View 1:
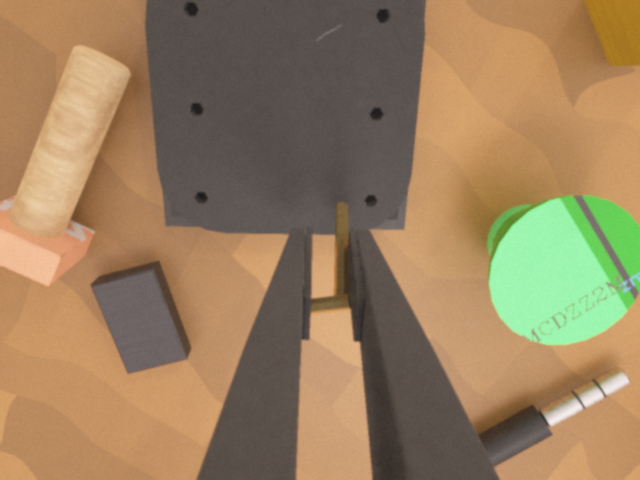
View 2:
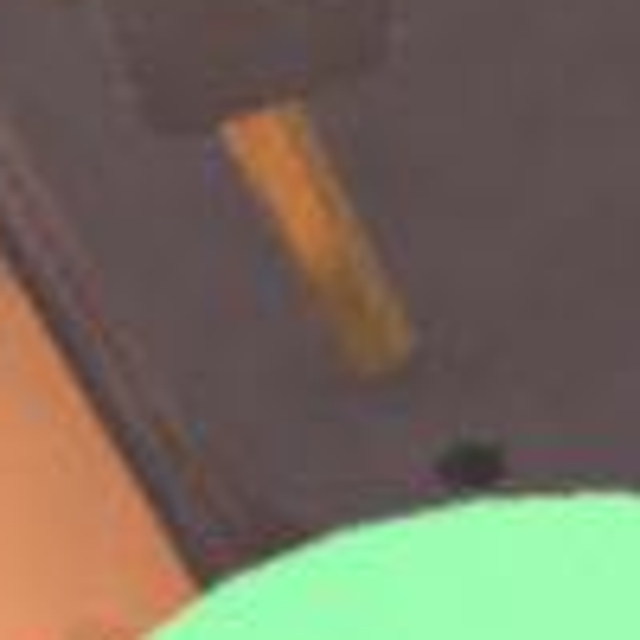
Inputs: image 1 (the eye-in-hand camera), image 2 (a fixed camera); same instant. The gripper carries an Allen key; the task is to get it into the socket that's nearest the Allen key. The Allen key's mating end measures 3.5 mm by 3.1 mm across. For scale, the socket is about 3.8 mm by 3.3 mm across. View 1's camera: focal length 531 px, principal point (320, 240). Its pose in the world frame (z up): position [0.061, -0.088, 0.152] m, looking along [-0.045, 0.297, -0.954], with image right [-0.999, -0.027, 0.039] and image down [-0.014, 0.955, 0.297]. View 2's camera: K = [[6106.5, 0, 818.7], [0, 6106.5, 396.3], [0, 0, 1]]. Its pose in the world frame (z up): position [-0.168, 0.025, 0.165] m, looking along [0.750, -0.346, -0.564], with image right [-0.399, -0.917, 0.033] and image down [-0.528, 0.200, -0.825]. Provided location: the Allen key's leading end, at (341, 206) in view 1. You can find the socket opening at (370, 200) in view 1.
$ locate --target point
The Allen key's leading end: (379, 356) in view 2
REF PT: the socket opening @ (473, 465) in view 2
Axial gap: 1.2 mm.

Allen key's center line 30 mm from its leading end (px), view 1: (341, 279)
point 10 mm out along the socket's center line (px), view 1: (375, 212)
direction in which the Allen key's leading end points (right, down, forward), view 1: [0.04, -0.62, 0.79]
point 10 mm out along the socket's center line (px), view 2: (456, 282)
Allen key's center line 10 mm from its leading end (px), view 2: (298, 190)
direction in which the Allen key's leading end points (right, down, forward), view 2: [0.32, 0.73, 0.60]
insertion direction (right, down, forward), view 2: [0.04, 0.81, 0.59]
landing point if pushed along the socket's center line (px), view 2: (382, 377)
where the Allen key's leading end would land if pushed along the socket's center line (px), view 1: (341, 205)
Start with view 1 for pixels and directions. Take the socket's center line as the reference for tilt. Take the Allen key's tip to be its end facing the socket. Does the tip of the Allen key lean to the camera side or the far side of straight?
It leans to the camera side, by 14.2°.
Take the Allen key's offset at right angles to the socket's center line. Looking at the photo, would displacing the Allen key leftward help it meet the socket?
No
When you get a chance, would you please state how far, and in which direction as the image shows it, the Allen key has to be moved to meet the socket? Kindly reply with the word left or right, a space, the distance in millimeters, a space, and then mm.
right 8 mm
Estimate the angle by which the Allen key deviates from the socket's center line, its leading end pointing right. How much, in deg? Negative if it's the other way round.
8.9
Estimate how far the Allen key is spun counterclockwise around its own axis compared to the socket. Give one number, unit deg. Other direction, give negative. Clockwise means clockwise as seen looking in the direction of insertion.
13.2
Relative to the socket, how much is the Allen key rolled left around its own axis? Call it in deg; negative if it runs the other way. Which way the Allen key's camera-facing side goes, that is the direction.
13.2
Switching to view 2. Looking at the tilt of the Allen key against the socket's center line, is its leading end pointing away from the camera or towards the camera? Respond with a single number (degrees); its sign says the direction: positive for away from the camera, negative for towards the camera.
1.5
